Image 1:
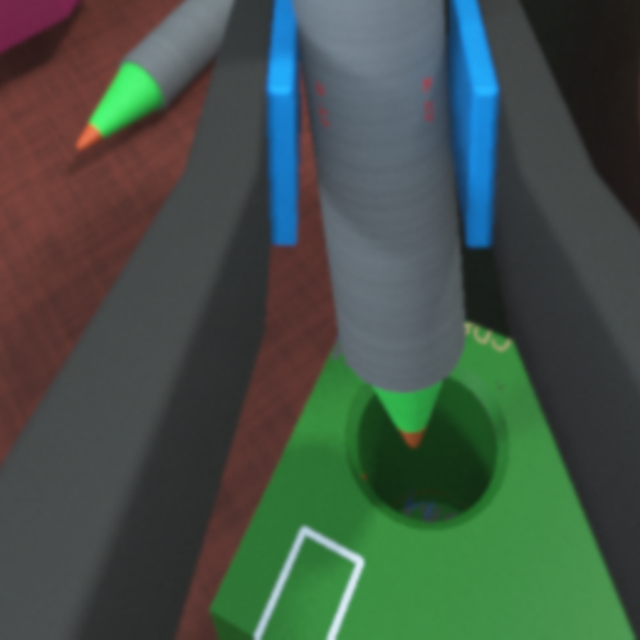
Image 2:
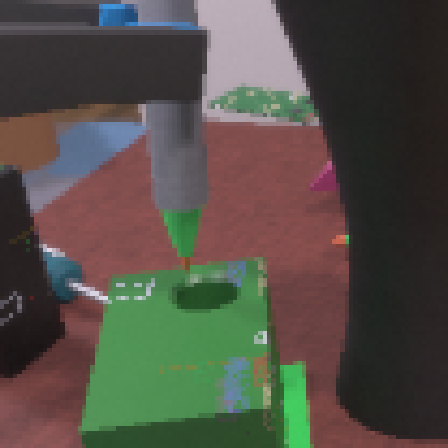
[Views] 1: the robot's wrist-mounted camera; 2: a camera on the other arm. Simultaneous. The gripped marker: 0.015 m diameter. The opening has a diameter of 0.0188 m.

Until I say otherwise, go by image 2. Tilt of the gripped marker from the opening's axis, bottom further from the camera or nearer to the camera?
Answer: Nearer
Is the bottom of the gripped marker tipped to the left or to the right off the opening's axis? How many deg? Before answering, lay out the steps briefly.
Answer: Bottom at (186, 270)
50 mm back along its center line: (173, 92)
If it were straight, that would be at (151, 98)
The difference has a component of 22.4 px to the right
At about 3.9 px/mm, that's 22.4 / 3.9 = 5.7 mm
Its tail end leans asin(5.7 / 50) = 7° that way, so its bottom points to the left
Answer: Left, 7 degrees
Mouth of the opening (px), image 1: (426, 436)
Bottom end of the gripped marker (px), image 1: (413, 440)
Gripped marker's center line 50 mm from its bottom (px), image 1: (382, 146)
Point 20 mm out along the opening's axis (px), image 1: (422, 356)
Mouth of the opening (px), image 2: (206, 291)
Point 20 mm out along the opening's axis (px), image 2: (194, 228)
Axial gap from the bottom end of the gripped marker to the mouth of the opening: 7.5 mm
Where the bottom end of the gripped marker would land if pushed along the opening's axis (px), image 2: (191, 293)
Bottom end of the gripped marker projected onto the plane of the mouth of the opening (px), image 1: (415, 469)
